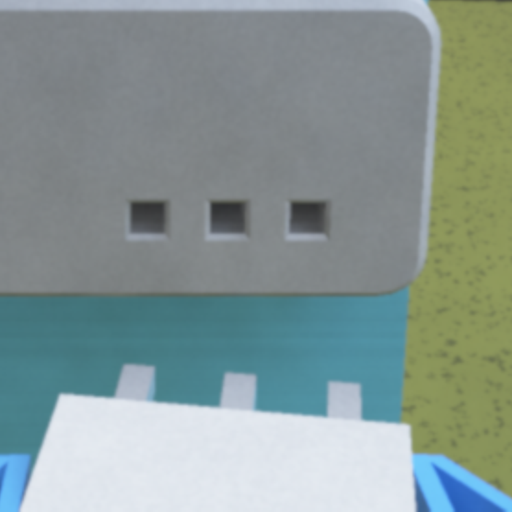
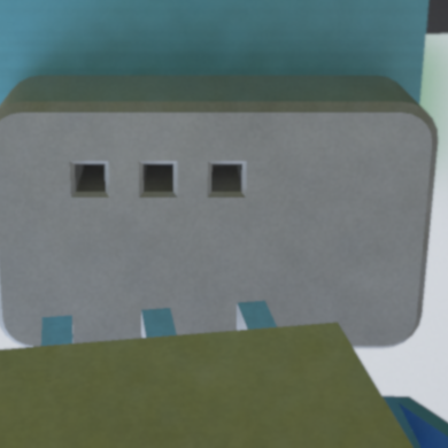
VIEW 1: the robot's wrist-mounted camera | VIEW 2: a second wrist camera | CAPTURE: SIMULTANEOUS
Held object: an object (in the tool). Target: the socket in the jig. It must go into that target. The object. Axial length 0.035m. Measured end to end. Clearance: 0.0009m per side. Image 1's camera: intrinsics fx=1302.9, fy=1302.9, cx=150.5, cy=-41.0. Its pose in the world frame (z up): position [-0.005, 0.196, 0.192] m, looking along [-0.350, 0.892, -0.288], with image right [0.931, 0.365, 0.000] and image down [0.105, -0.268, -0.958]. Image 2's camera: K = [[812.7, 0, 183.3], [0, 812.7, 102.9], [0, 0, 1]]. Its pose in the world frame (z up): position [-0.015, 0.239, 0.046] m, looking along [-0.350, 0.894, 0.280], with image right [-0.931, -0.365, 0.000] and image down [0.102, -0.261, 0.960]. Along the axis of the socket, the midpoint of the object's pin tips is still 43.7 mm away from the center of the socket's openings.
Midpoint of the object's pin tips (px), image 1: [240, 387]
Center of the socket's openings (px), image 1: [227, 220]
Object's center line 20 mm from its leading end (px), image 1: [225, 502]
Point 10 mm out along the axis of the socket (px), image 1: [231, 254]
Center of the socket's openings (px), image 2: [158, 179]
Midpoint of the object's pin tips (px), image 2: [155, 321]
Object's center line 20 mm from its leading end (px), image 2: [177, 428]
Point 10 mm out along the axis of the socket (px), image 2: [156, 202]
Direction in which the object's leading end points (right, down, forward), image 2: [-0.14, -0.28, 0.95]
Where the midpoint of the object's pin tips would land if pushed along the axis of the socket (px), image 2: [164, 187]
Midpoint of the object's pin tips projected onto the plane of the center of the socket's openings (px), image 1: [221, 211]

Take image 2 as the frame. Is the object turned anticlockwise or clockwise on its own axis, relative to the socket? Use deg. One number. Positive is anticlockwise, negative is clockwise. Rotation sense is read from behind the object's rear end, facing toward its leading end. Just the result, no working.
0

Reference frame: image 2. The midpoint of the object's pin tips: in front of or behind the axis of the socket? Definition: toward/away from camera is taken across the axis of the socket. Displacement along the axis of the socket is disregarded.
Behind

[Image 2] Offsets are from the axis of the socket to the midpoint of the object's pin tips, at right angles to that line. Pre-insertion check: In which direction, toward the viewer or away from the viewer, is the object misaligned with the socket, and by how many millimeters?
Away from the viewer, 1 mm

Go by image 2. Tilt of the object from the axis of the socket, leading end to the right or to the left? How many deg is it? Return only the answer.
Left, 8 degrees
